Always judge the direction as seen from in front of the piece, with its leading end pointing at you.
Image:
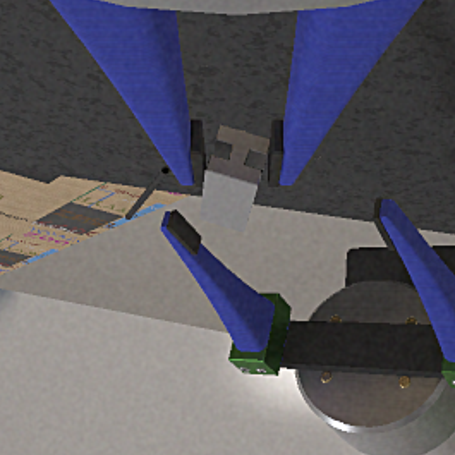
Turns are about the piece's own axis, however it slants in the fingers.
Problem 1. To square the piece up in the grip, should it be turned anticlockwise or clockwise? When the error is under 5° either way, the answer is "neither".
Clockwise

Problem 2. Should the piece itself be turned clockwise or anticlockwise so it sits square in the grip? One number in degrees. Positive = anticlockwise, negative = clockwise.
-16
